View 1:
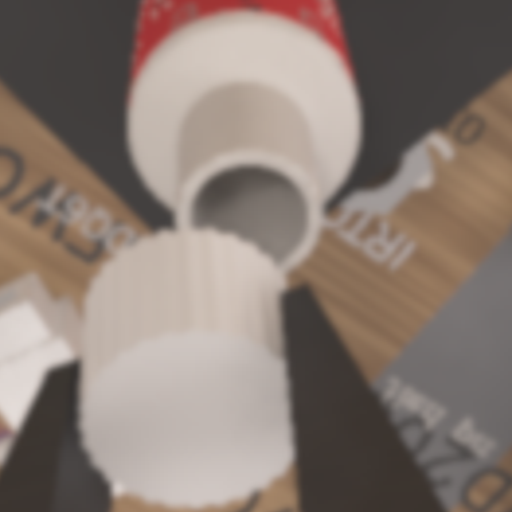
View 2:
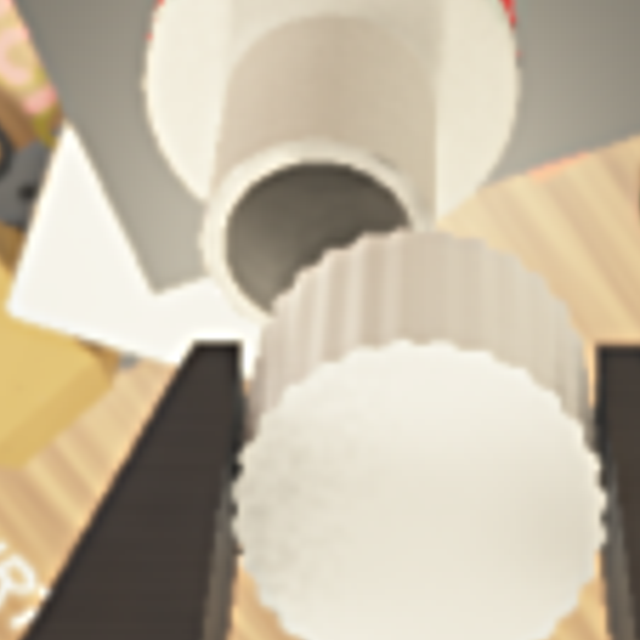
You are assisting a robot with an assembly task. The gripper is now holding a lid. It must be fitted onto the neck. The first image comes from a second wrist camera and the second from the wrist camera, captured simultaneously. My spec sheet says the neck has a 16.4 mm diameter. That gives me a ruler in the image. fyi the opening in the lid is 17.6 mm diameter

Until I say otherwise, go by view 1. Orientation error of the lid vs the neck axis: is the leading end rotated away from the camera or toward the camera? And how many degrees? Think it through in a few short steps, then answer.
If it were straight, the lid would be seen about 32° from end-on
It's seen about 39° from end-on
Its tail end leans 39 - 32 = 7° away from the camera, so its leading end points toward the camera
Answer: 7° toward
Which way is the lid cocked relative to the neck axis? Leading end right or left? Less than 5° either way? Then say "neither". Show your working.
Leading end at (188, 314)
10 mm back along its center line: (192, 382)
If it were straight, that would be at (187, 371)
The difference has a component of 5.0 px right
At about 10.46 px/mm, that's 5.0 / 10.46 = 0.5 mm
Its tail end leans asin(0.5 / 10) = 3° that way, so its leading end points left
Answer: neither
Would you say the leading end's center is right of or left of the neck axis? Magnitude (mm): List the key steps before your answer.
Leading end at (188, 314), neck at (249, 218)
Gap along the axis ≈ 16.0 mm
Pushed straight on, it lands at (189, 236)
Its miss has a component of 59.5 px left
Scale that way ≈ 8.92 px/mm
Offset = 59.5 / 8.92 = 6.7 mm
Answer: 6.7 mm left
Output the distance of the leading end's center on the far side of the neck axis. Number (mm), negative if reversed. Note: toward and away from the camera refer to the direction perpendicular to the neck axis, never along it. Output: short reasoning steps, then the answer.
View 1: leading end at (188, 314), neck at (249, 218)
View 2: leading end at (420, 385), neck at (319, 246)
Let g be the gap along the axis, d the offset away from view 1's camera, and s the offset to the right in view 1
s ≈ -6.7 mm
In view 1 it looks 9.3 mm out along the axis: 0.48 g + 0.88 d + 0.04 s = 9.3
In view 2 it looks 8.1 mm out along the axis: 0.53 g - 0.82 d - 0.23 s = 8.1
Solving: g = 15.8 mm, d = 2.2 mm
Answer: 2.2
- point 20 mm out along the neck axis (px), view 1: (254, 316)
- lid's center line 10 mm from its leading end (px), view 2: (419, 466)
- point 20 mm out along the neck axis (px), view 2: (306, 420)
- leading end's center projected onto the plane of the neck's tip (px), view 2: (420, 249)
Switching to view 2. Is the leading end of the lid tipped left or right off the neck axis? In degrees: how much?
1° right
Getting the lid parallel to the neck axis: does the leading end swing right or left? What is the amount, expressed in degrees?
1° left
